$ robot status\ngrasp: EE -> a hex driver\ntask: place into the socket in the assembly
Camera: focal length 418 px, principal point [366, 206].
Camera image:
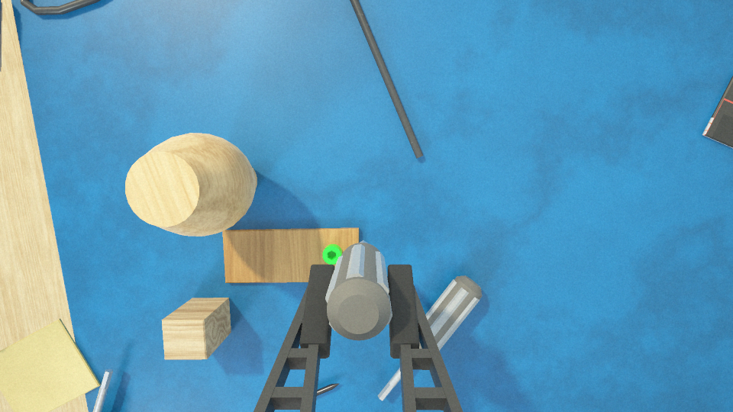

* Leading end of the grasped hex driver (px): [363, 244]
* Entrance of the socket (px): [331, 255]
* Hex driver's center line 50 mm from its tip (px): [360, 277]
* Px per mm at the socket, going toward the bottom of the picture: 1.9
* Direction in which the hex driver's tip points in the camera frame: [0.01, -0.12, 0.99]
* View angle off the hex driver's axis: 12°
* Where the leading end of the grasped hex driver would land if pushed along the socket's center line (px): [366, 232]

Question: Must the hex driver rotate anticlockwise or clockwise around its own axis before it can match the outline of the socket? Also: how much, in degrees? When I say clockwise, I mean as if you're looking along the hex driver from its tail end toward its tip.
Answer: Can't tell exactly from this view: probably between 12° clockwise and 18° anticlockwise. I'd look again from closer, or from another side.

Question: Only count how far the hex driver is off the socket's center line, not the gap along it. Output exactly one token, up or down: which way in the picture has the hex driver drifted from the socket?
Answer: up

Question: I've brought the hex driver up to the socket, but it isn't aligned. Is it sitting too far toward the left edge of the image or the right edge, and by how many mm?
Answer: The right edge, 18 mm

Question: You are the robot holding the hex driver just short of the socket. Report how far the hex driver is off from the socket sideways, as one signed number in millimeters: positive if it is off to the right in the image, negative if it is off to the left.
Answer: +18 mm
